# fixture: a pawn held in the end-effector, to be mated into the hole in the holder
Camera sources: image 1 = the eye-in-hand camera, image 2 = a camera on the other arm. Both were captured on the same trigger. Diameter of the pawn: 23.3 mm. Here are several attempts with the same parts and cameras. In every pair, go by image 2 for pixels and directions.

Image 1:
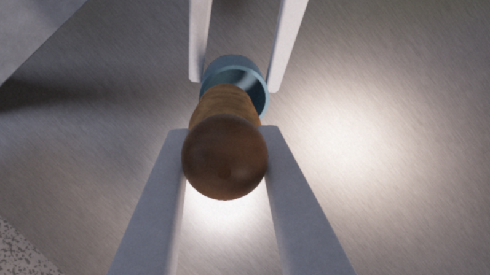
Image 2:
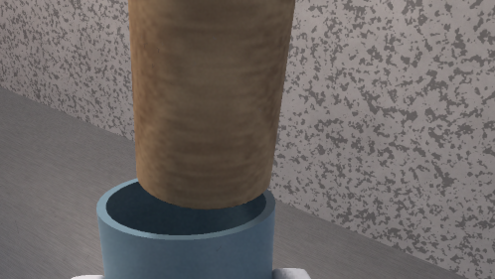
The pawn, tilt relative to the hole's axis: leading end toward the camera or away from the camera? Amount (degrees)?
11° away
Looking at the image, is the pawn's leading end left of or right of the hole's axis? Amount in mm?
3.2 mm right
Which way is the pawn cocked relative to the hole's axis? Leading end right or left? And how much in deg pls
3° left
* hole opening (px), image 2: (186,200)
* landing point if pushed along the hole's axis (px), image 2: (203,190)

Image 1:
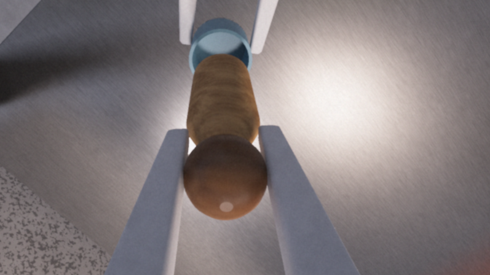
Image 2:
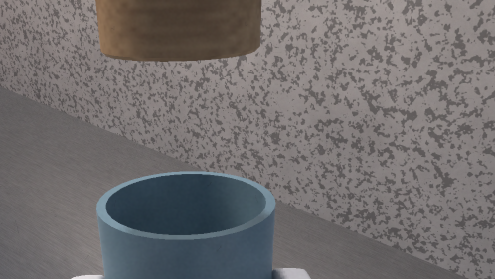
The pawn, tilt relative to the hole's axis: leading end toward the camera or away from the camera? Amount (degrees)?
0°
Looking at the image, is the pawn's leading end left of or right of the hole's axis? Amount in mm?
0.0 mm
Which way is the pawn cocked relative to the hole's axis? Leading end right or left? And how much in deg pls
0°
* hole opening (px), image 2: (186,200)
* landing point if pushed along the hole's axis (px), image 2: (186,200)
